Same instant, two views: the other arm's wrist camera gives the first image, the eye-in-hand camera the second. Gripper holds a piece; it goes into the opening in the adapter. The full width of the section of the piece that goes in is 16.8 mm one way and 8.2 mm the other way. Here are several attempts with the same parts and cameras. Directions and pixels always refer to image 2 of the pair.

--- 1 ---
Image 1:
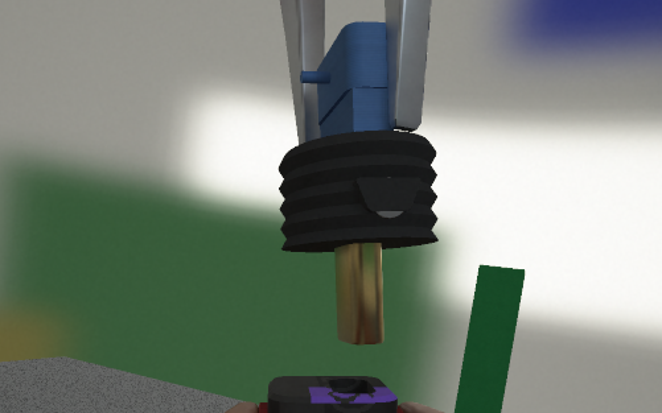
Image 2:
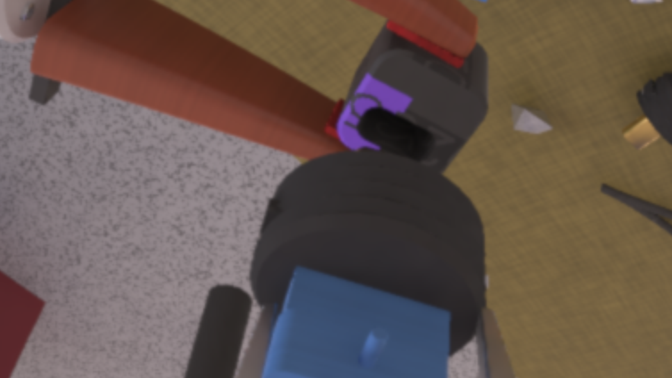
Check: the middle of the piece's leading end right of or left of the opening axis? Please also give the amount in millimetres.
1 mm left

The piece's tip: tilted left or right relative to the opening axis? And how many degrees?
2° left

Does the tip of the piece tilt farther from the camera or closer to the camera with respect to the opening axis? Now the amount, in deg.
2° farther

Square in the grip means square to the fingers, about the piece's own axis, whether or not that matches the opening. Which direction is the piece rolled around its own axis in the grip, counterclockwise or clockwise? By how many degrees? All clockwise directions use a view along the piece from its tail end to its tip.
17° clockwise

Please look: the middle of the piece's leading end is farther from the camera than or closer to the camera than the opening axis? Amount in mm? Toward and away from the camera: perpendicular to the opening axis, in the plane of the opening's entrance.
2 mm farther

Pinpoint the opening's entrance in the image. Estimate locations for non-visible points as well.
[396, 135]

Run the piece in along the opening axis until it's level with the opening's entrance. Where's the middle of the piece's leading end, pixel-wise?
[391, 141]

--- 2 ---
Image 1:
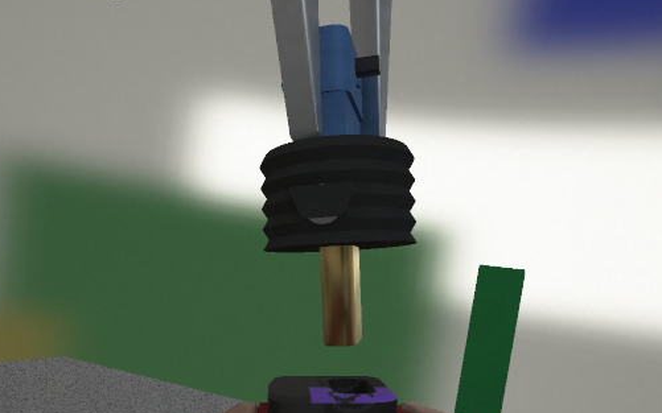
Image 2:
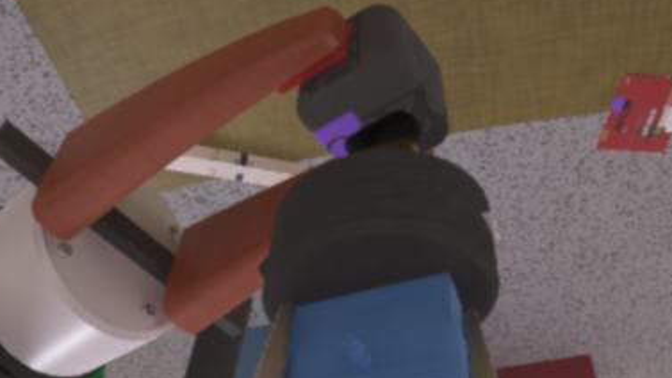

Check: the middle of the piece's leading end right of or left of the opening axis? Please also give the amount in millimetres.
0 mm

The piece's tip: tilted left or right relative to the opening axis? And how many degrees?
1° right

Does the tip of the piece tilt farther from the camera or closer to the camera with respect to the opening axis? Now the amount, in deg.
2° farther

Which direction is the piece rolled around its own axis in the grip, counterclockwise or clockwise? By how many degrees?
20° counterclockwise

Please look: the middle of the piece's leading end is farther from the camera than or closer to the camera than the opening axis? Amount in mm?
2 mm closer

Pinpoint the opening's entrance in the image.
[382, 138]

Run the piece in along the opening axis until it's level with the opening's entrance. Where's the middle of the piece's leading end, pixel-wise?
[382, 131]
